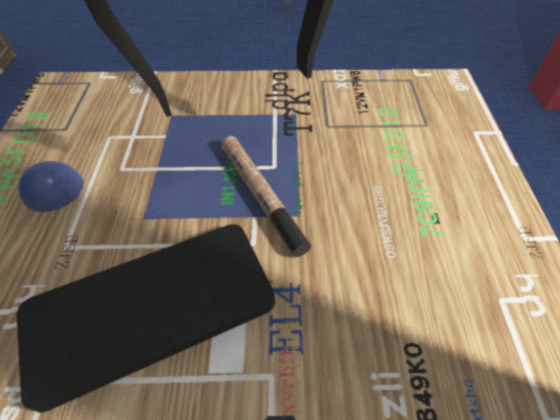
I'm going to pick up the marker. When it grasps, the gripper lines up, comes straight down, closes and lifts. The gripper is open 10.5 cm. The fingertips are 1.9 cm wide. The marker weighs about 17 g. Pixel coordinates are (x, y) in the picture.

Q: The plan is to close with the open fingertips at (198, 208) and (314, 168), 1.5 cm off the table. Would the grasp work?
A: No
